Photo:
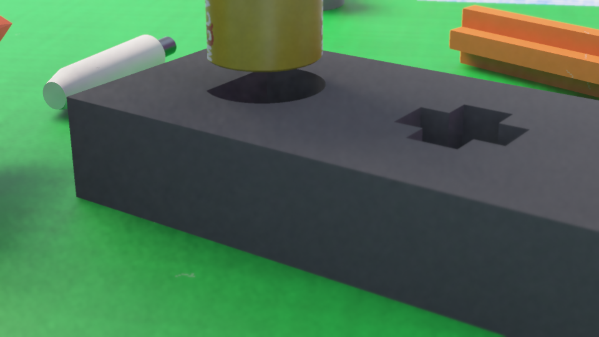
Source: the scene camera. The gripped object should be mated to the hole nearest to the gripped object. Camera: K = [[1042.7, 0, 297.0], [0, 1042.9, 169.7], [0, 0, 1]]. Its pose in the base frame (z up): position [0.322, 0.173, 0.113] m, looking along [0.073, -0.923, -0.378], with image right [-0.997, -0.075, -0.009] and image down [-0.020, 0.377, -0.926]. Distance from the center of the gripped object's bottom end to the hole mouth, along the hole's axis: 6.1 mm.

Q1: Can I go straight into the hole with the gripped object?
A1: Yes. It's lined up and straight, so guide it straight in.

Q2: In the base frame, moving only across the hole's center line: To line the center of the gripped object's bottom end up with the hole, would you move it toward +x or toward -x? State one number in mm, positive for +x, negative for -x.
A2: 0

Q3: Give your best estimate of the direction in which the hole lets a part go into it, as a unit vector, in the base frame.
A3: [0.00, 0.00, -1.00]

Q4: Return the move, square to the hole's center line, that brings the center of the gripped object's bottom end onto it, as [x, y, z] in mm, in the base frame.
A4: [-0.1, 0.1, 0.0]

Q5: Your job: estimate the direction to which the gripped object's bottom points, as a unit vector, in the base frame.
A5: [0.00, -0.01, -1.00]

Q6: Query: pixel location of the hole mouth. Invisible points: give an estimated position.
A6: (265, 84)

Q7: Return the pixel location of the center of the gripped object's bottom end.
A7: (264, 55)

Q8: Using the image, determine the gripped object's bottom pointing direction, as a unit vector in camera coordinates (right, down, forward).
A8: [0.00, 0.92, 0.38]

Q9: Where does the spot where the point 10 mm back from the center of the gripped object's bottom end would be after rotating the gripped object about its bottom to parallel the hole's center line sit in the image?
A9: (263, 7)

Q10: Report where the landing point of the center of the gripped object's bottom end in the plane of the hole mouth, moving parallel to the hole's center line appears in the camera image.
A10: (264, 84)

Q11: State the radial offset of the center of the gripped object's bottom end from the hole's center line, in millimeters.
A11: 0
